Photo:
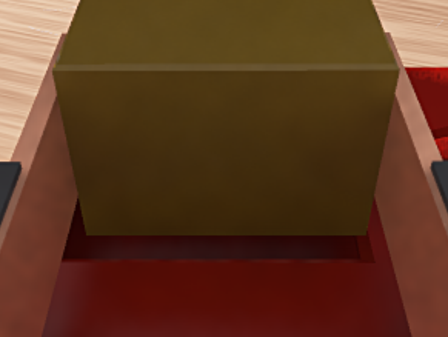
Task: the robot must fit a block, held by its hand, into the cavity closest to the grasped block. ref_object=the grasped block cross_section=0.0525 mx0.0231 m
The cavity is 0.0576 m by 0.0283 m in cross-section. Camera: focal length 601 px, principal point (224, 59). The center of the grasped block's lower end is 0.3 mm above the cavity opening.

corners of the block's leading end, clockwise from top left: (109, 154), (342, 153), (360, 234), (91, 234)
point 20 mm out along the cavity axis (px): (206, 120)
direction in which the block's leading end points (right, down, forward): [0.00, 0.81, 0.58]
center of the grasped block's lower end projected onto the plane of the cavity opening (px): (226, 192)
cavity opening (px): (207, 195)

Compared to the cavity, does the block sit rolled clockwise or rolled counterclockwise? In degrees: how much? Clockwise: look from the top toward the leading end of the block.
0 degrees

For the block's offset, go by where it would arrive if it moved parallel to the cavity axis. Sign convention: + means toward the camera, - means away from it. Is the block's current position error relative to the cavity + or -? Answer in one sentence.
The error is -.
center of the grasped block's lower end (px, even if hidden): (226, 191)
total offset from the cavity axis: 3.8 mm
